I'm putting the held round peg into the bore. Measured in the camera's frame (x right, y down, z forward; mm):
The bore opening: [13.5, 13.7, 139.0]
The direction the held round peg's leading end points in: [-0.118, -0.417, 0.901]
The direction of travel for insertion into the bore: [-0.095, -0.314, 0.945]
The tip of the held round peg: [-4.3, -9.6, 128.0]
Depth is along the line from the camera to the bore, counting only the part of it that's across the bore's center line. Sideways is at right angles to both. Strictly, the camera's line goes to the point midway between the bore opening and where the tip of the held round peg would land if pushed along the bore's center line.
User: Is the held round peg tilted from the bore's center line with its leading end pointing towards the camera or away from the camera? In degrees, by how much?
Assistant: 6.5° towards
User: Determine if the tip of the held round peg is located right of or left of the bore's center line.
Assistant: left
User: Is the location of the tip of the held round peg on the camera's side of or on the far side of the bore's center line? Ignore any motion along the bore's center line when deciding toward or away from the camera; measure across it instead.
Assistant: camera's side
